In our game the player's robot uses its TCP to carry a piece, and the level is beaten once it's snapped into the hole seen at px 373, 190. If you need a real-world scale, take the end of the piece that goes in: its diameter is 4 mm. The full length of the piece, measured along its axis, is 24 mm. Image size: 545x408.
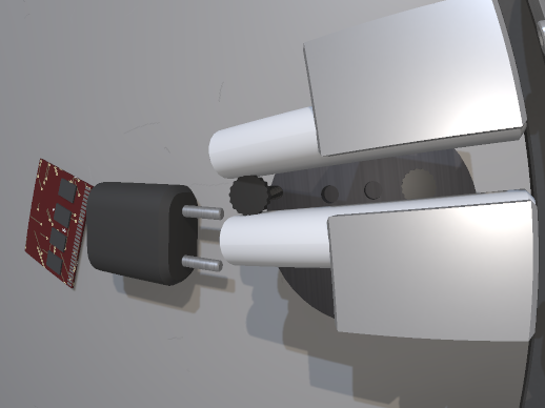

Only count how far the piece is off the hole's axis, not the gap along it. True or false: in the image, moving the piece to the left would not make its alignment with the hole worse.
False
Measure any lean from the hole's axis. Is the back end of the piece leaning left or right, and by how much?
Right, 2.6°
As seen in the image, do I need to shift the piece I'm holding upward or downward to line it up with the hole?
upward
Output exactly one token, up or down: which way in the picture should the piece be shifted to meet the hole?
up
